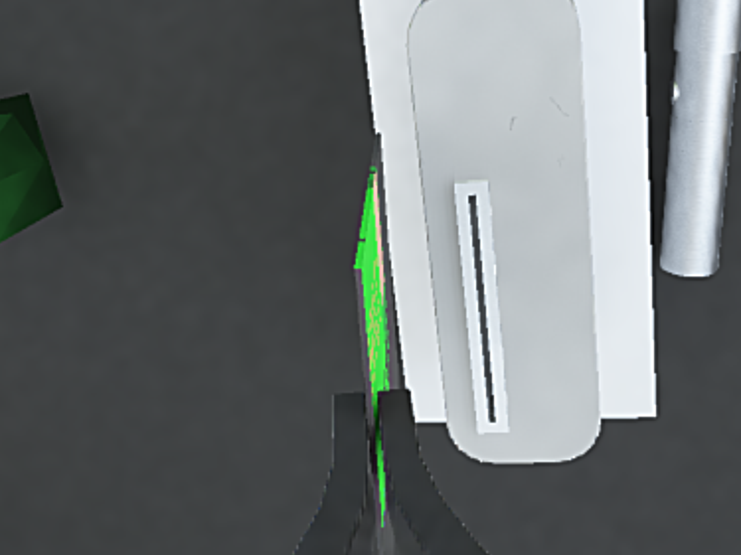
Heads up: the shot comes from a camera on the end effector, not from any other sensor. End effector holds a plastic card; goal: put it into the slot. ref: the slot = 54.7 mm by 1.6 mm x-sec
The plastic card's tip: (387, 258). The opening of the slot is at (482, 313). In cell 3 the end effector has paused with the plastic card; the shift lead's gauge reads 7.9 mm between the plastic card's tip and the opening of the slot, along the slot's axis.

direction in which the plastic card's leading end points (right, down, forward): [0.07, -0.28, 0.96]
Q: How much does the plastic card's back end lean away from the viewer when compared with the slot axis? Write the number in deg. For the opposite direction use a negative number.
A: -5
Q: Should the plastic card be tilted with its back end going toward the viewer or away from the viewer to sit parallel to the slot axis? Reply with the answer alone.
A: away
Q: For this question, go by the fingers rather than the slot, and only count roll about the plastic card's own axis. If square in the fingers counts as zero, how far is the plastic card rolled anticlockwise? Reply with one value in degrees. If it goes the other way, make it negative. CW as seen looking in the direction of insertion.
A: 0
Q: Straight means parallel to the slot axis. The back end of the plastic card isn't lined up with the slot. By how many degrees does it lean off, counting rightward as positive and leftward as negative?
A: +5°
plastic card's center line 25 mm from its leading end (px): (385, 300)
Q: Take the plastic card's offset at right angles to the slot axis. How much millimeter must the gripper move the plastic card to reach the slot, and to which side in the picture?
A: 22 mm to the right
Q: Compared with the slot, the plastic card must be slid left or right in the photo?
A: Right
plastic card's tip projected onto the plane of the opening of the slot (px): (392, 244)
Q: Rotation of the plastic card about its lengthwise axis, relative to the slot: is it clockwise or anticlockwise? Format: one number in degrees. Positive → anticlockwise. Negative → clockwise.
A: -2
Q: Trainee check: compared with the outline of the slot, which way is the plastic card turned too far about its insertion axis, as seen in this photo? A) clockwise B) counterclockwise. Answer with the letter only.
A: A
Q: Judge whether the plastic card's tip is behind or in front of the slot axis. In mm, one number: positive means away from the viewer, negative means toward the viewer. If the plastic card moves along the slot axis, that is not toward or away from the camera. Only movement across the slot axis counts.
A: -12
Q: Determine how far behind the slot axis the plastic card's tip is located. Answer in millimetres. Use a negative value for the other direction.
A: -12
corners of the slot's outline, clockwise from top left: (468, 198), (476, 198), (495, 419), (488, 419)
